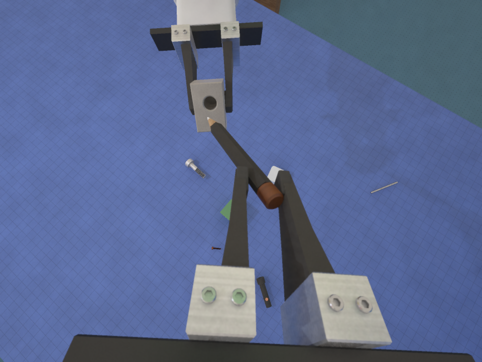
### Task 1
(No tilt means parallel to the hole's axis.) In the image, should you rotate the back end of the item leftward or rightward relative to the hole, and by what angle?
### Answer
Leftward, 21.9°

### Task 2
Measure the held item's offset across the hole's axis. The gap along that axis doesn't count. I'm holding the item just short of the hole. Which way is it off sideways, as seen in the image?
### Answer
Left.

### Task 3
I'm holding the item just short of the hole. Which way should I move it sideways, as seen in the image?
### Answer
Right.

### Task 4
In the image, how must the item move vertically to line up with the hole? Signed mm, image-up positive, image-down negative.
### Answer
+9.3 mm

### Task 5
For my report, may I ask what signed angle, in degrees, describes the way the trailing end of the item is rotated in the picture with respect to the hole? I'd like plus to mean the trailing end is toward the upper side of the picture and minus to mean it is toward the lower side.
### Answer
-8.3°
